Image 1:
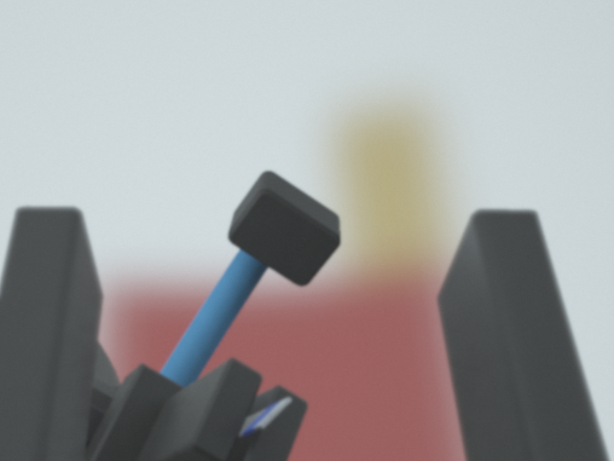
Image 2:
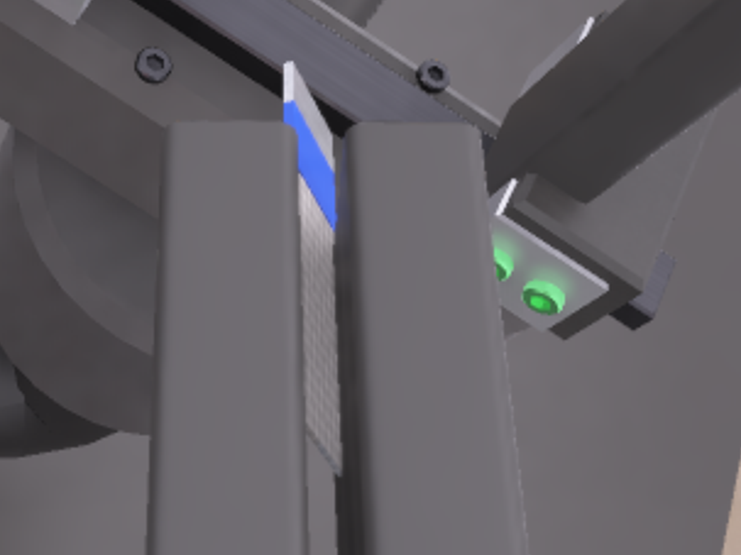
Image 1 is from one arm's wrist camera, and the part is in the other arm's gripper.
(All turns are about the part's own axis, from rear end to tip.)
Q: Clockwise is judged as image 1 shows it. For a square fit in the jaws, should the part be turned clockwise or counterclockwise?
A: counterclockwise

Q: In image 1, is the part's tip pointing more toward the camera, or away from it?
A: toward

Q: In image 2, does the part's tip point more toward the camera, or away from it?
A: away

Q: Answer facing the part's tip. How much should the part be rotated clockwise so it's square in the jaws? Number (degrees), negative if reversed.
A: -22
